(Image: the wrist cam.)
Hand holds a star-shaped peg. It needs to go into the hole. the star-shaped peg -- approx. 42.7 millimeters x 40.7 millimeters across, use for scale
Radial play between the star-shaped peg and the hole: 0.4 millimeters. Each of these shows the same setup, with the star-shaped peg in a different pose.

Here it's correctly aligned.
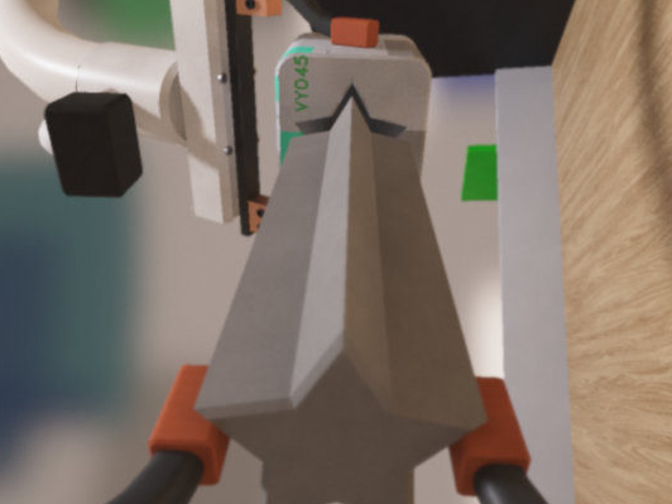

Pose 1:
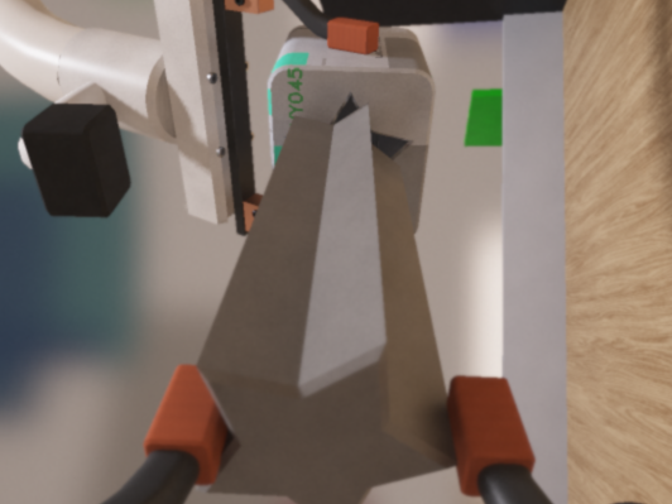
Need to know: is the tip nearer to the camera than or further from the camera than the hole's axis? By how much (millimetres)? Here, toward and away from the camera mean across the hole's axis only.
nearer, 1.4 mm

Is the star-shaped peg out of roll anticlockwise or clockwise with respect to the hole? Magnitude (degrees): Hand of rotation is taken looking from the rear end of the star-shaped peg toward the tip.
clockwise, 24.2 deg

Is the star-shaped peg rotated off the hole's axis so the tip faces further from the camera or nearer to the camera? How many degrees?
further, 6.1 deg

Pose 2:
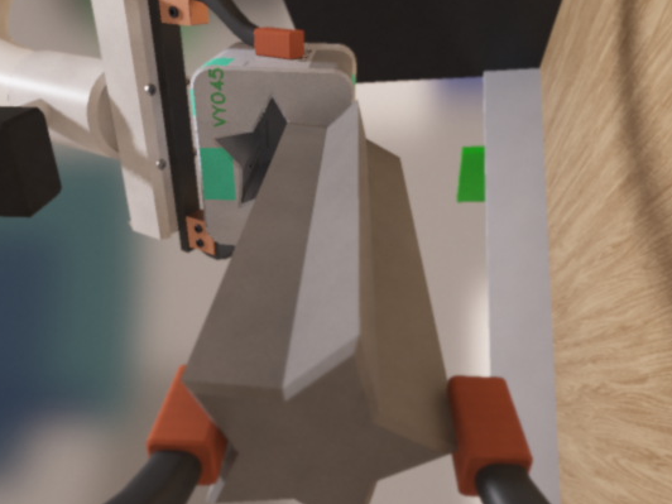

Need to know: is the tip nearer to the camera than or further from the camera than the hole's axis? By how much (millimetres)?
nearer, 8.5 mm

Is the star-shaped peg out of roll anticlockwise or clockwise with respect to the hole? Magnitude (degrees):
clockwise, 15.6 deg

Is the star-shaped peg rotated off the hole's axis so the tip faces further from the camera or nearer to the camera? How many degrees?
0.0 deg

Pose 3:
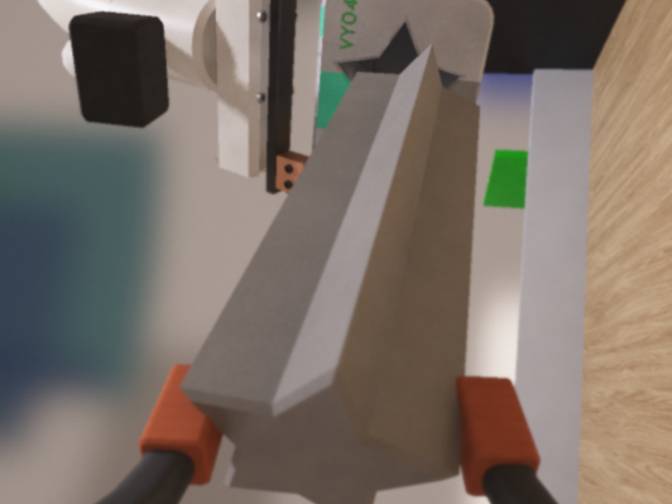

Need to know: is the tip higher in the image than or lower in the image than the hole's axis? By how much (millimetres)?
lower, 2.7 mm

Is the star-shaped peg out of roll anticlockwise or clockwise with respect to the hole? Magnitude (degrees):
clockwise, 7.4 deg

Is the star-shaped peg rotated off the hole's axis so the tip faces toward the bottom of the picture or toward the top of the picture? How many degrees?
up, 9.0 deg

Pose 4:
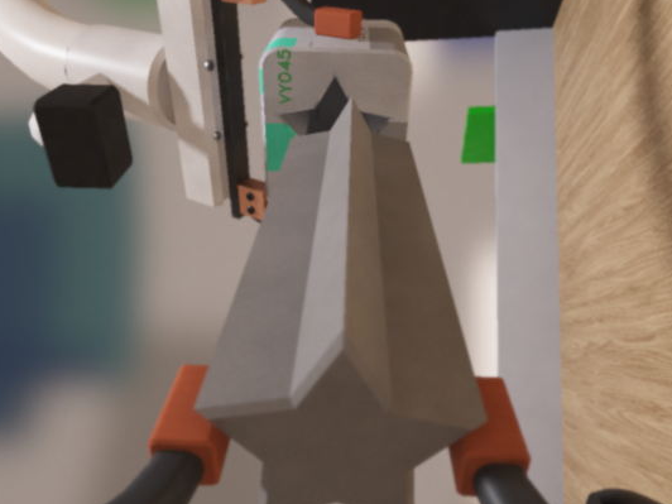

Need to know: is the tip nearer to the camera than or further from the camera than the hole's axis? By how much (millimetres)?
nearer, 0.5 mm

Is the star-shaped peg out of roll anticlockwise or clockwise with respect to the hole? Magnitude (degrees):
0.0 deg

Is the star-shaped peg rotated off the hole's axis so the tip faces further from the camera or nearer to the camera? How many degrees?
further, 4.1 deg
